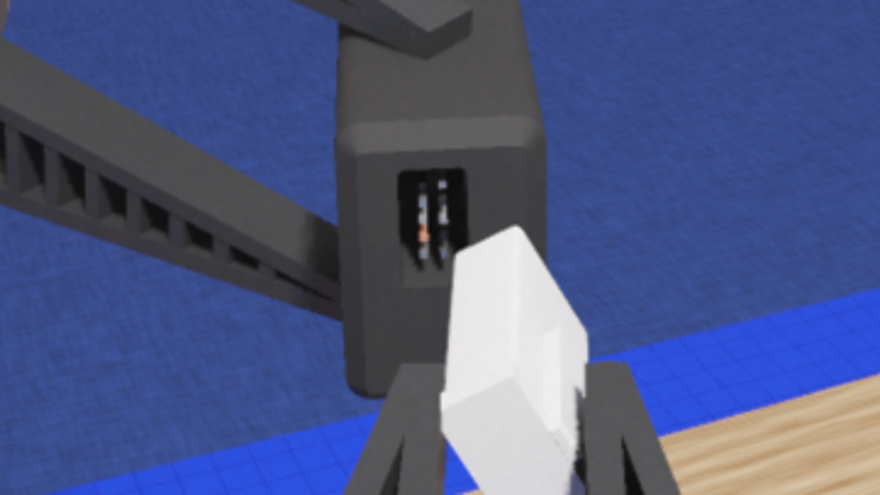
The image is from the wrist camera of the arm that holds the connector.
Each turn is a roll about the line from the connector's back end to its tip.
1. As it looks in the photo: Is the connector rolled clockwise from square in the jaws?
No

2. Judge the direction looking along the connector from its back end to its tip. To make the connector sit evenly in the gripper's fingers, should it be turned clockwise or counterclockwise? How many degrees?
28.2 degrees clockwise

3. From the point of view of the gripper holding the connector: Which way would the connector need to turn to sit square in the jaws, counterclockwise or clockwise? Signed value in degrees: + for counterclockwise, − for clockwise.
-28.2

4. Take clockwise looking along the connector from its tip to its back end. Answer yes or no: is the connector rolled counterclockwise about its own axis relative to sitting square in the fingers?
No
